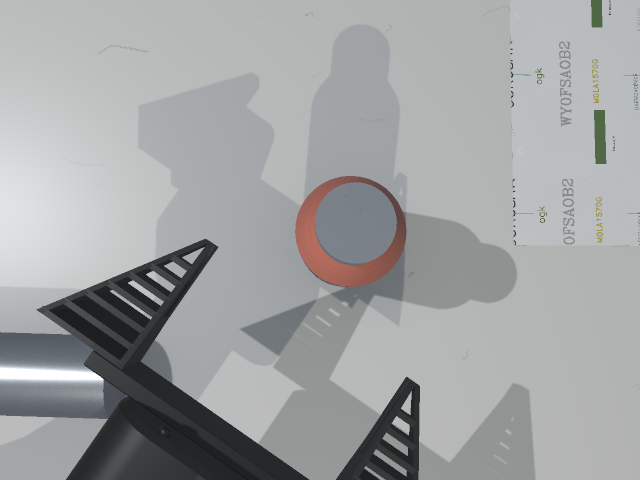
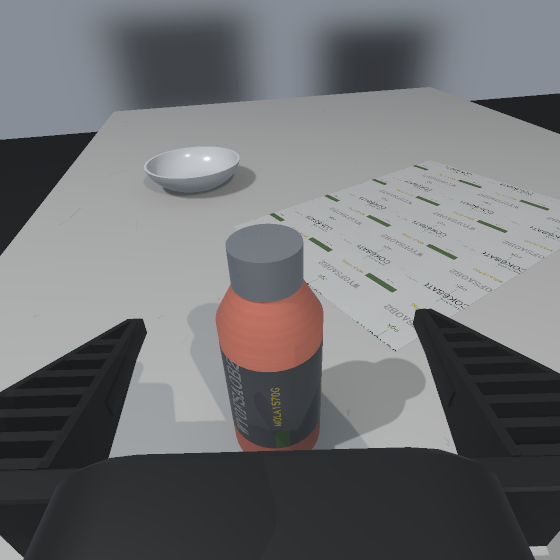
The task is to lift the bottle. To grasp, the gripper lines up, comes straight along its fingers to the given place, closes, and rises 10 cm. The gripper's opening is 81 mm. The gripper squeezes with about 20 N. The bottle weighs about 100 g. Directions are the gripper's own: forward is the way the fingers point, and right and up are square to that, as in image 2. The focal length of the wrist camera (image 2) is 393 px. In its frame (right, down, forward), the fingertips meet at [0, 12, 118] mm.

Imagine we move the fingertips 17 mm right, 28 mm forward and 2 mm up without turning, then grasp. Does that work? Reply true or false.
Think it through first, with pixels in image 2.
Open fingertips: [212, 267] and [440, 259]
Their height above the table: 104 mm
Way in: clear.
The fingers overlap it by 8 mm from their tips.
They only catch its edge, so the first finger pushes it aside.
Answer: false
